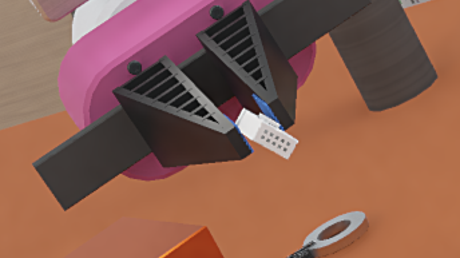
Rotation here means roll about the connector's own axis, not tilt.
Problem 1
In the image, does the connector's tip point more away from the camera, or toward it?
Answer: Toward
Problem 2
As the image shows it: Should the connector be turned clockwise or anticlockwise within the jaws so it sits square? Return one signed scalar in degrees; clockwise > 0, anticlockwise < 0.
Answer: +27.1
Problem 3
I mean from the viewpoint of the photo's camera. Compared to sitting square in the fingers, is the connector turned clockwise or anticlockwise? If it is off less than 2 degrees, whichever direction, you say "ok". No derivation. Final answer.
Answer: Anticlockwise
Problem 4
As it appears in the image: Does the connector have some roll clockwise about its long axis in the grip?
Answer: No
